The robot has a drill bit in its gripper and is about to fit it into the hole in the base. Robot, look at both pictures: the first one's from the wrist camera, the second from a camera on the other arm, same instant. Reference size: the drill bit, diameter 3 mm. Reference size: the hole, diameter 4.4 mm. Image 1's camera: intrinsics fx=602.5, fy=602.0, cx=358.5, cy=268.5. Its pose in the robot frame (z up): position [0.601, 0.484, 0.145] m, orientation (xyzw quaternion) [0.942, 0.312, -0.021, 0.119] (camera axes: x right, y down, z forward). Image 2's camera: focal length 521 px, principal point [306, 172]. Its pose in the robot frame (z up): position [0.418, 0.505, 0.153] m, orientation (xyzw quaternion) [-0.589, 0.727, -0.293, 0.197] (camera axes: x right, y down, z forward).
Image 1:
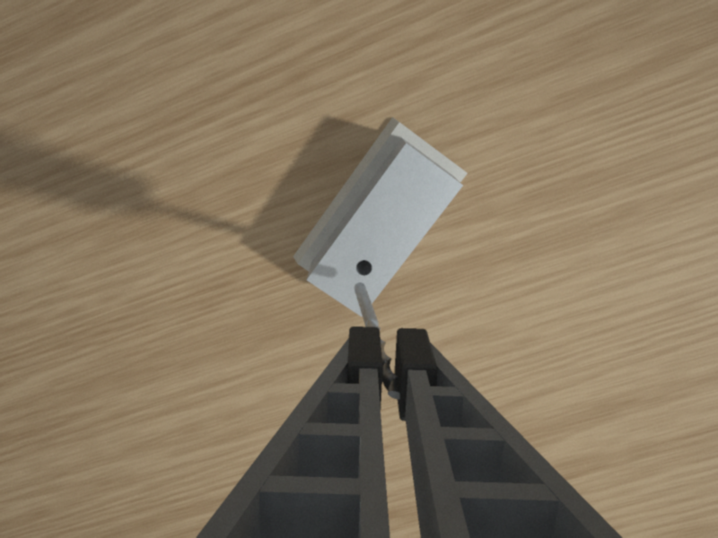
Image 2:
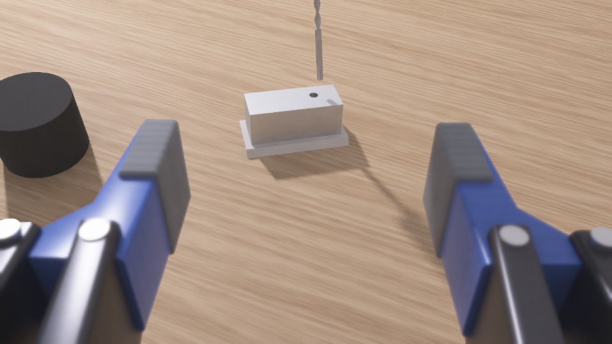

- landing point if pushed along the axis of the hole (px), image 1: [359, 278]
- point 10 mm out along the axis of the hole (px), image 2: [314, 77]

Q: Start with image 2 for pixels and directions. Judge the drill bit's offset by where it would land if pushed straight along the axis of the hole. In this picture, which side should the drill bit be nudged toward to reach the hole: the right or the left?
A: It should be nudged toward the left.

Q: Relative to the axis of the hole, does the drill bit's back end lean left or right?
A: left
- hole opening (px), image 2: [313, 95]

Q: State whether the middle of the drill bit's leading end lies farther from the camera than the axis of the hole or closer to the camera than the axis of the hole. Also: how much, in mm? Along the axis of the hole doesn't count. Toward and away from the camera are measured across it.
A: 1.5 mm farther

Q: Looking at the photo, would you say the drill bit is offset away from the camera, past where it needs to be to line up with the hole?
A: Yes
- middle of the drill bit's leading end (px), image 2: [320, 79]
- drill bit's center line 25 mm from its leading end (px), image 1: [371, 324]
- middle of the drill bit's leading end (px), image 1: [359, 287]
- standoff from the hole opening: 8.1 mm
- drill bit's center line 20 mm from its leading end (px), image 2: [318, 40]

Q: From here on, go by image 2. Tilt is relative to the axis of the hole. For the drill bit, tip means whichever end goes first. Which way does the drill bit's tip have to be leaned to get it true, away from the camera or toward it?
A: Away

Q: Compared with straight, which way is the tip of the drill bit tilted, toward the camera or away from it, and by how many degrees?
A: Toward the camera, 4°
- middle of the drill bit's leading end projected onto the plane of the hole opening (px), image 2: [319, 93]
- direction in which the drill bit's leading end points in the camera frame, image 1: [-0.11, -0.29, 0.95]
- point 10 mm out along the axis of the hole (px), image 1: [364, 279]
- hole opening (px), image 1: [364, 267]
